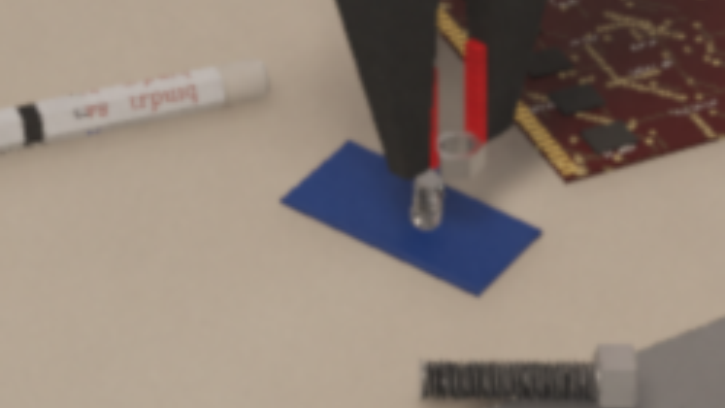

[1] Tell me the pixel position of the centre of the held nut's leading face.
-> (456, 167)

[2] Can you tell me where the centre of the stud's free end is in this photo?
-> (430, 177)

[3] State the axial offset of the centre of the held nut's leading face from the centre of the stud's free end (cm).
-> 0.41 cm

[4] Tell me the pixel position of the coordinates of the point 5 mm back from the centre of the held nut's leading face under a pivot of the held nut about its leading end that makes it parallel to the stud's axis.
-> (459, 147)

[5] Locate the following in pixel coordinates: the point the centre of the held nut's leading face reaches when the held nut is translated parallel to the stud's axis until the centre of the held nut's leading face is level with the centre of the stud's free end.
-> (455, 183)

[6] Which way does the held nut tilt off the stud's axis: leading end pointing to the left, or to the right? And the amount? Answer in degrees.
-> right, 6 deg

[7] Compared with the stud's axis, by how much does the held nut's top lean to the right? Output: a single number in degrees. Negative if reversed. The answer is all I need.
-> -6

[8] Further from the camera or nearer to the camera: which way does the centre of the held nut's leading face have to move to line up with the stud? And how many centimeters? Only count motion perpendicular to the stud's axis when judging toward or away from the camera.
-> further, 0.09 cm

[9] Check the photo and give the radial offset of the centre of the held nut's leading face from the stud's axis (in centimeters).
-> 0.51 cm
